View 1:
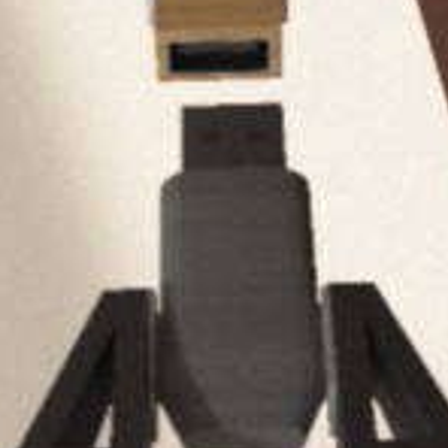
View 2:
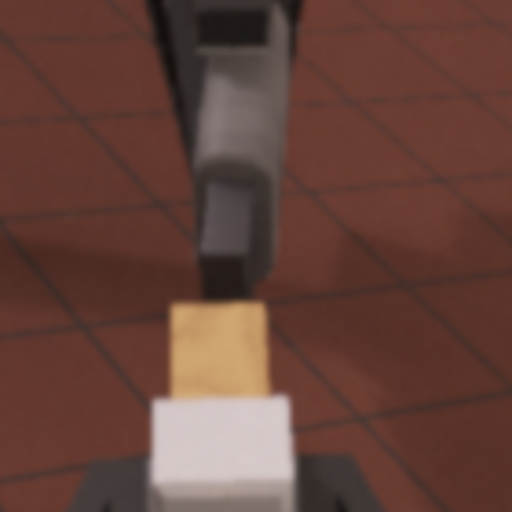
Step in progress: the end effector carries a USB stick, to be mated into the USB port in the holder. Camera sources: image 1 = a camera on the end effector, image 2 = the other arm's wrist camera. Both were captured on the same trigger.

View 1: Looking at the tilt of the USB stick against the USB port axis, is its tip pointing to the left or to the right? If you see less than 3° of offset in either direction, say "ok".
ok
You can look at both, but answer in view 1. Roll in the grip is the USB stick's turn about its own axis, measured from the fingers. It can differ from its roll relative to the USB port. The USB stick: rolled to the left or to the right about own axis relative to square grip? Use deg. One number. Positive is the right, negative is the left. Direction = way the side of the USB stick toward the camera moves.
0.0
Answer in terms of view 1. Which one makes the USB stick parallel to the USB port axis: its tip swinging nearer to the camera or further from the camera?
further
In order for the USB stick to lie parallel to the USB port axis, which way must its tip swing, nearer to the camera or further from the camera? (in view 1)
further
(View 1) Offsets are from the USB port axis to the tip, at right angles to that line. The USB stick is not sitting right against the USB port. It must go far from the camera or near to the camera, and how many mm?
Near to the camera, by 0.7 mm.
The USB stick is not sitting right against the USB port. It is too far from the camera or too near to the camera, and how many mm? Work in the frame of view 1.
Too far from the camera, by 0.7 mm.
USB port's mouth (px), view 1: (218, 57)
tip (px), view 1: (232, 115)
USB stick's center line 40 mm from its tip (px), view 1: (242, 397)
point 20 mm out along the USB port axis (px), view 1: (221, 165)
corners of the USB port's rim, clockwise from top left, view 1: (166, 42), (269, 39), (269, 71), (168, 74)
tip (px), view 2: (225, 302)
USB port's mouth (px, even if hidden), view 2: (219, 365)
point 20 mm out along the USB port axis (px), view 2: (216, 228)
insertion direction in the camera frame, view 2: [0.02, 0.69, -0.72]
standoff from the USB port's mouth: 10.4 mm
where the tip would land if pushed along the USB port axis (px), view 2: (227, 376)
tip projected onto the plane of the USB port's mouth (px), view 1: (230, 61)
